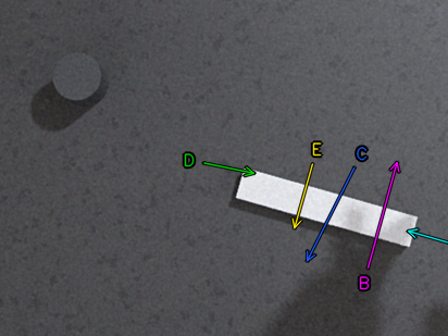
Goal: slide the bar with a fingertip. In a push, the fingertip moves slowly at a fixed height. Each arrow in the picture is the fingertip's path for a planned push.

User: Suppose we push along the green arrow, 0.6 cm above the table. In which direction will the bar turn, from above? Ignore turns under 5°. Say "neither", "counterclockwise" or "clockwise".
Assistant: neither
